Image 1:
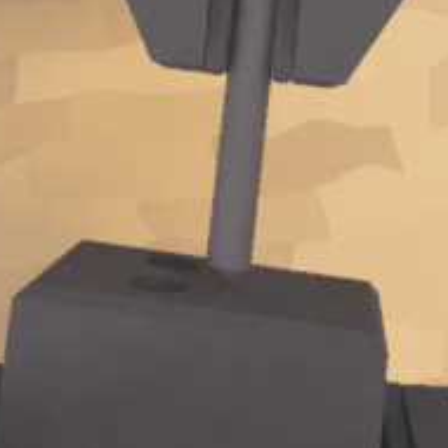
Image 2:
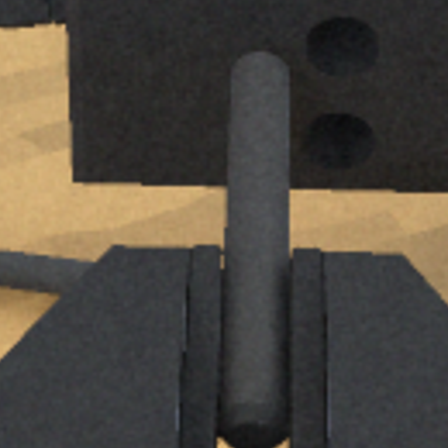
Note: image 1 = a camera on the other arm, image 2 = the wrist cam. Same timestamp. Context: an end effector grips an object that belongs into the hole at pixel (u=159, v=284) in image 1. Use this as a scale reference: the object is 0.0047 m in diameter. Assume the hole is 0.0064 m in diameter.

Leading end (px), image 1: (227, 272)
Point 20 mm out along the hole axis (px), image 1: (182, 87)
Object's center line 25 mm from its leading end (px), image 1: (254, 28)
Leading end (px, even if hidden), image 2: (260, 67)
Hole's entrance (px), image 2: (342, 47)
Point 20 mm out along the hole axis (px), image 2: (351, 250)
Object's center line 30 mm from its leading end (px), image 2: (253, 408)
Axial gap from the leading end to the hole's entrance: 2.0 mm
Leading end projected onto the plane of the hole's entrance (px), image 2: (260, 49)
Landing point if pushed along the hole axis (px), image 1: (225, 292)
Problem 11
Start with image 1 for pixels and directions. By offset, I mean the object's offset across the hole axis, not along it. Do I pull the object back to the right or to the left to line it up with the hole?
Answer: left
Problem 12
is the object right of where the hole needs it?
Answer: yes
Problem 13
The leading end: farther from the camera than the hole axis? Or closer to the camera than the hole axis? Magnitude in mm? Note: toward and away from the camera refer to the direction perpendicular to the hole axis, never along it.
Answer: Closer, 0.2 mm
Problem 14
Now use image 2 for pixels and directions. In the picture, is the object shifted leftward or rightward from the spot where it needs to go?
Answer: It's shifted leftward.
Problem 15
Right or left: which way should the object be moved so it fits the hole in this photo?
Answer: right
